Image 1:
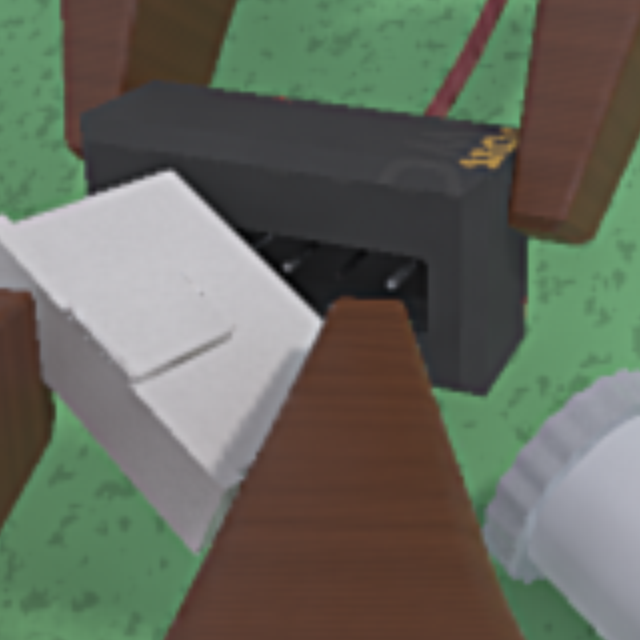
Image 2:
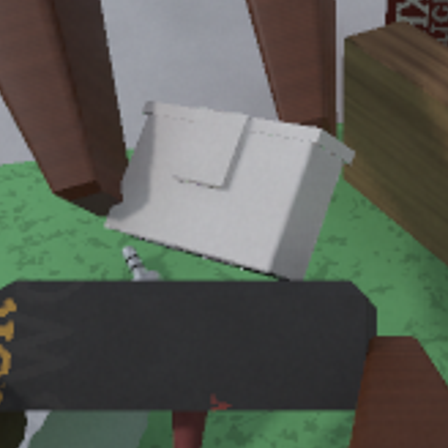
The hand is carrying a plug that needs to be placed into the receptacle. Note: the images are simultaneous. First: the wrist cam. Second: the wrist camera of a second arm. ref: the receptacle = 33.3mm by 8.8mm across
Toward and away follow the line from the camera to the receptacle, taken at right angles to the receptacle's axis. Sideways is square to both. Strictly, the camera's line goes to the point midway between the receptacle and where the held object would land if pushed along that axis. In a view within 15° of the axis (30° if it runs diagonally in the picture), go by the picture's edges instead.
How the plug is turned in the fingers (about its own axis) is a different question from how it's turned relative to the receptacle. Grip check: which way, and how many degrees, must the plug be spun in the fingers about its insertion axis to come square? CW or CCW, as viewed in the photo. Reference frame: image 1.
CCW 27°
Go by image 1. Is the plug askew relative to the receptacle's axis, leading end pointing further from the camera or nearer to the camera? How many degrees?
nearer, 12°
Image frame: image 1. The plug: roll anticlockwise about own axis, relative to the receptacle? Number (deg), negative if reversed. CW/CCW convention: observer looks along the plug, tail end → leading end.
-27
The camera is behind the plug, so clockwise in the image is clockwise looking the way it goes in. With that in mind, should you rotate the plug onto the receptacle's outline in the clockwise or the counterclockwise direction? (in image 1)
Rotate it in the counterclockwise direction.
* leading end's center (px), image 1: (260, 298)
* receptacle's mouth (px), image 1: (280, 273)
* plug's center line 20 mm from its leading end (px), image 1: (90, 380)
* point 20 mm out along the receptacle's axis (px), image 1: (170, 365)
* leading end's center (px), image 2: (198, 255)
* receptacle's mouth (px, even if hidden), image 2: (197, 288)
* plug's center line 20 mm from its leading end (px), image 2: (245, 128)
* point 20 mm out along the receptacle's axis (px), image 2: (206, 153)
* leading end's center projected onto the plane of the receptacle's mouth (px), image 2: (196, 289)
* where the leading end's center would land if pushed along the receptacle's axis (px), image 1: (283, 278)
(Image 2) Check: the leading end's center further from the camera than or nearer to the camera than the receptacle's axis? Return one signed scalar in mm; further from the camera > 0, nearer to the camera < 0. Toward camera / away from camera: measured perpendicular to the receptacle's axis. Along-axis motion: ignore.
1
